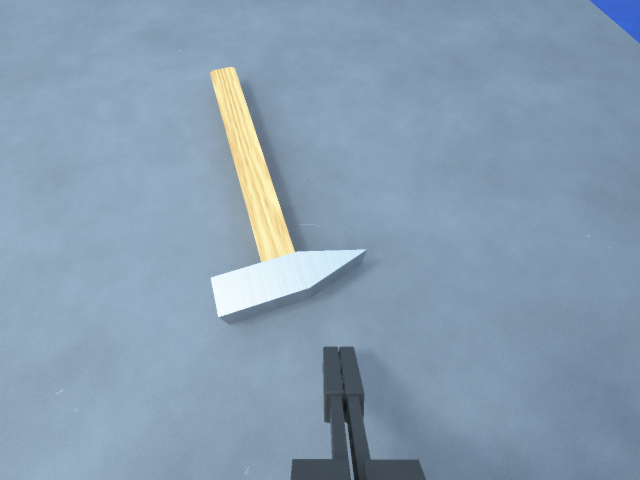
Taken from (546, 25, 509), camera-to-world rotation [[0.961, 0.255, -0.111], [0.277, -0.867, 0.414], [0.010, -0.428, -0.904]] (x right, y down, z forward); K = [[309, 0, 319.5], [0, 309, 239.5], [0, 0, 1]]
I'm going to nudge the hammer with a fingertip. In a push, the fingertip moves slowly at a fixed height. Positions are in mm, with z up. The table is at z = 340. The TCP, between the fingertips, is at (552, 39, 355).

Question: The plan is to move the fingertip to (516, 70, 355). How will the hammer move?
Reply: It slides along with almost no turn.

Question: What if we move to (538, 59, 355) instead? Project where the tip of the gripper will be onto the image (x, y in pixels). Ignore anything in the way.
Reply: (320, 307)

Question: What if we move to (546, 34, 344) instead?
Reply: (322, 366)
